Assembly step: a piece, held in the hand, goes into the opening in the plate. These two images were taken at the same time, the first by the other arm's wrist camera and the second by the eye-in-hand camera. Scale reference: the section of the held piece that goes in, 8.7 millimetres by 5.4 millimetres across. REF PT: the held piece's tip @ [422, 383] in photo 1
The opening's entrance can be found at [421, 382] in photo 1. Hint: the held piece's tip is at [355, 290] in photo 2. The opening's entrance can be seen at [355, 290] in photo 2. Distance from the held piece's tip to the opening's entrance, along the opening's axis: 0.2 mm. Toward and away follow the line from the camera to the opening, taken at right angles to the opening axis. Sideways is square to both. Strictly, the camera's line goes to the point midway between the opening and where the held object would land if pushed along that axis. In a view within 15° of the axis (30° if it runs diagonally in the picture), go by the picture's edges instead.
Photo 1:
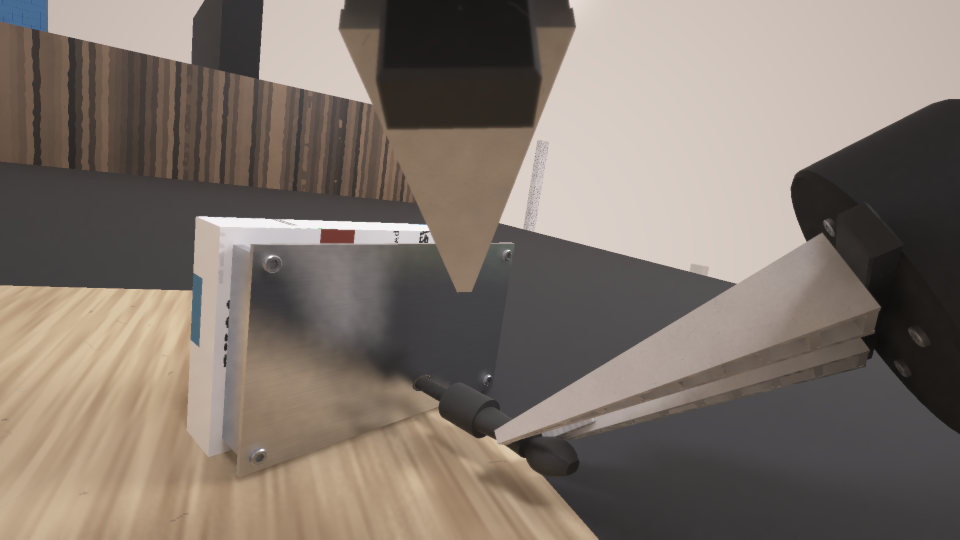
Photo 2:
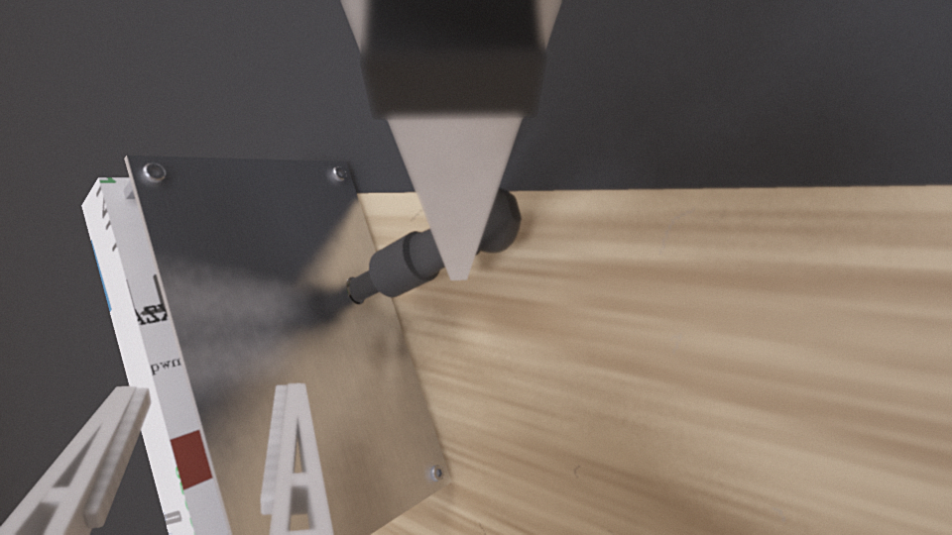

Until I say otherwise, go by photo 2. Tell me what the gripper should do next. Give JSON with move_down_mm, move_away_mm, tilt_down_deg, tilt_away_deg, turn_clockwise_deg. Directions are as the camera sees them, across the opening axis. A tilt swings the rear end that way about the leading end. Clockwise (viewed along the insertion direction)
{"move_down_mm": 0.0, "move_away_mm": 0.0, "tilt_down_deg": 0, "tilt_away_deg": 0, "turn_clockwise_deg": -8}
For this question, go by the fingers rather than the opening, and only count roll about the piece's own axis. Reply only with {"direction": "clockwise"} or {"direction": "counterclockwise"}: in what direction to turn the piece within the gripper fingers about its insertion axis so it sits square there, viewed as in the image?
{"direction": "clockwise"}
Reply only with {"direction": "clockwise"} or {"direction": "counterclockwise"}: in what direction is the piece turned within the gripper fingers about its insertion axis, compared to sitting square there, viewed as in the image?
{"direction": "counterclockwise"}
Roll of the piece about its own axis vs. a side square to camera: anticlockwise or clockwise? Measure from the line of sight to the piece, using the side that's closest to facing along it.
clockwise
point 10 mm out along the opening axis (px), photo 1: [438, 392]
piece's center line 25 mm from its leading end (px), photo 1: [464, 406]
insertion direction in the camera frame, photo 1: [-0.74, -0.22, 0.64]
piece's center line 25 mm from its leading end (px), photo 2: [399, 267]
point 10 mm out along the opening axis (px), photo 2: [372, 281]
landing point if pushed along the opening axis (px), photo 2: [355, 290]
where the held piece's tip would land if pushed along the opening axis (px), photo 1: [421, 382]
